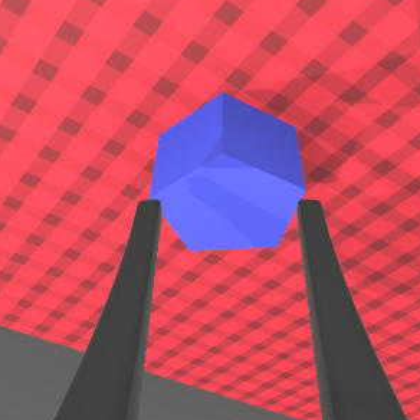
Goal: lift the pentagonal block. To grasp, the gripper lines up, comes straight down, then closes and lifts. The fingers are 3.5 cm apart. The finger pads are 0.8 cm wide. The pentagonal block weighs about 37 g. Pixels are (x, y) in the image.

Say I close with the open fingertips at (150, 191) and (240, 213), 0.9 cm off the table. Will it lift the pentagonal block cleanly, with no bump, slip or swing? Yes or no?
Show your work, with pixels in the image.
Way in: clear.
The fingers overlap it by 1.9 cm from their tips.
They meet a corner or a slope.
That's too steep for friction to hold.
Answer: No
